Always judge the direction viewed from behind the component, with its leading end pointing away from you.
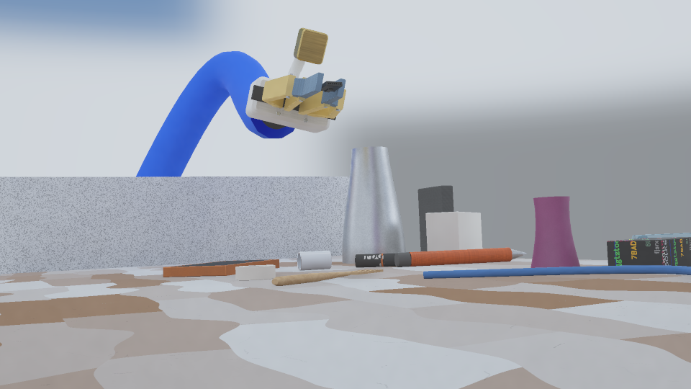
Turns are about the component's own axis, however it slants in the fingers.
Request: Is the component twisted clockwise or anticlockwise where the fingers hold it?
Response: clockwise
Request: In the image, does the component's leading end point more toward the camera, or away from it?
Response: toward
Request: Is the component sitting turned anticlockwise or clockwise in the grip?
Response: clockwise
